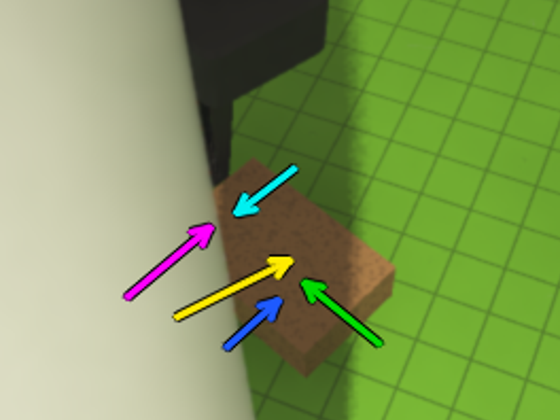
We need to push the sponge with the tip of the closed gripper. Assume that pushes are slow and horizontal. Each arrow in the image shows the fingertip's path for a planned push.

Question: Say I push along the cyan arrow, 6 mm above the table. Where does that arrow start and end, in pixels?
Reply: From (294, 168) to (237, 213)

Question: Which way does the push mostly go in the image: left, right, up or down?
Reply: left

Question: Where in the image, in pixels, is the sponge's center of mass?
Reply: (278, 264)

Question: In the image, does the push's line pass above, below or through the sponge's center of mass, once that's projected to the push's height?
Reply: Above it

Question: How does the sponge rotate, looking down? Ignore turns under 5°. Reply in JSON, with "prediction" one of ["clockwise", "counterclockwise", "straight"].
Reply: {"prediction": "counterclockwise"}
